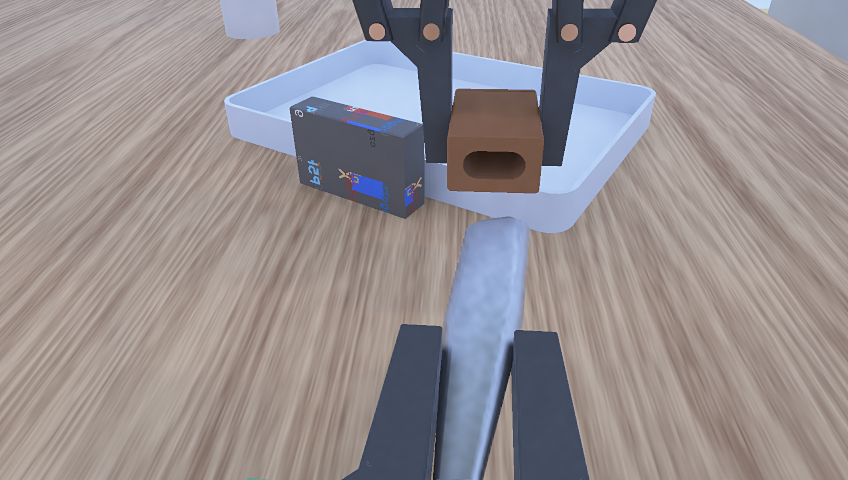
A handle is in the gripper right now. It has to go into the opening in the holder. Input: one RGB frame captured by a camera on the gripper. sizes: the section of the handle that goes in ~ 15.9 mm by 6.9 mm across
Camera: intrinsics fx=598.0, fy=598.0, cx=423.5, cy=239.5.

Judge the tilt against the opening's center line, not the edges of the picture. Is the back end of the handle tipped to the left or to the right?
left
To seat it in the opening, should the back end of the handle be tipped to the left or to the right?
right
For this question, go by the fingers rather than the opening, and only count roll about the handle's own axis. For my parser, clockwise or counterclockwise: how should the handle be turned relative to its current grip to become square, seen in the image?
clockwise
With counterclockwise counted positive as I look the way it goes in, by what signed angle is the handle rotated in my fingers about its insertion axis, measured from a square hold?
13°
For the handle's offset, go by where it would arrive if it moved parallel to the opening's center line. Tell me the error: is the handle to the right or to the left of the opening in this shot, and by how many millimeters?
To the right, 1.1 millimeters
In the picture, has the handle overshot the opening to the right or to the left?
It has overshot to the right.
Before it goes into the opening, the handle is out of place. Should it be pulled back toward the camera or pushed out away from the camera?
Pulled back
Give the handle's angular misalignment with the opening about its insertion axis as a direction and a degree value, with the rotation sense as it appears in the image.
anticlockwise 13 deg
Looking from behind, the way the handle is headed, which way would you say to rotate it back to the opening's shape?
Clockwise.
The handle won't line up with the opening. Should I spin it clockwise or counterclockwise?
Spin it 13° clockwise.
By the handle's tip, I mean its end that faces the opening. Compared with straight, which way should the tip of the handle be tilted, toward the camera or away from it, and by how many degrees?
Toward the camera, 2°
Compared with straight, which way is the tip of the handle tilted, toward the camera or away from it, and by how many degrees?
Away from the camera, 2°
